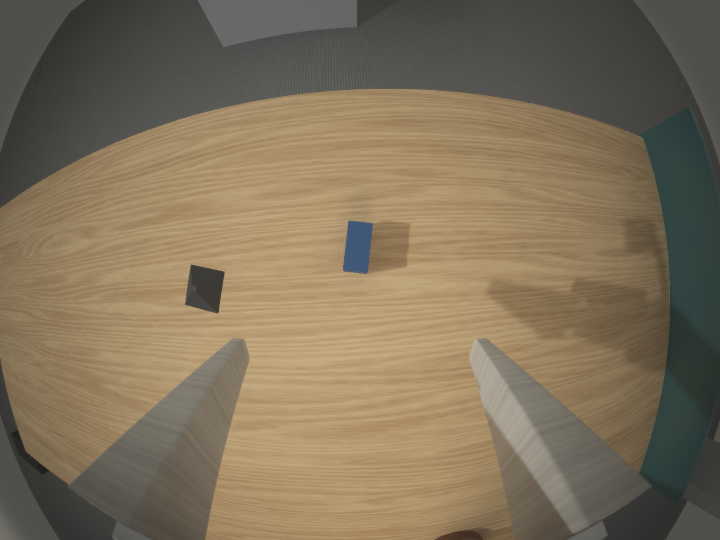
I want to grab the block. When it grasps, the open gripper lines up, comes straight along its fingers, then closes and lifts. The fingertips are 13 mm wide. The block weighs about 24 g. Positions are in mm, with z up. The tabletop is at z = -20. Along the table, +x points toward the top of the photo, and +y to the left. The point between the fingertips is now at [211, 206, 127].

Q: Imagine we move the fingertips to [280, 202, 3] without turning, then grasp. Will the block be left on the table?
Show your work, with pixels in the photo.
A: Open fingertips: [307, 237] and [420, 237]
Their height above the table: 23 mm
Way in: clear.
The fingers overlap it by 14 mm from their tips.
Width at the pads: 21 mm
Once gripped, the pads press on it head-on.
Weight: about 24 g
Center of mass: [358, 248]
The pads can hold that.
Answer: No

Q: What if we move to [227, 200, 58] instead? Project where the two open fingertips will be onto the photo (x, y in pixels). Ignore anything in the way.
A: [294, 302] and [441, 302]

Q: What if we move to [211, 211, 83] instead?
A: [266, 332] and [435, 333]

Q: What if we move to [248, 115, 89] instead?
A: [433, 268] and [568, 268]
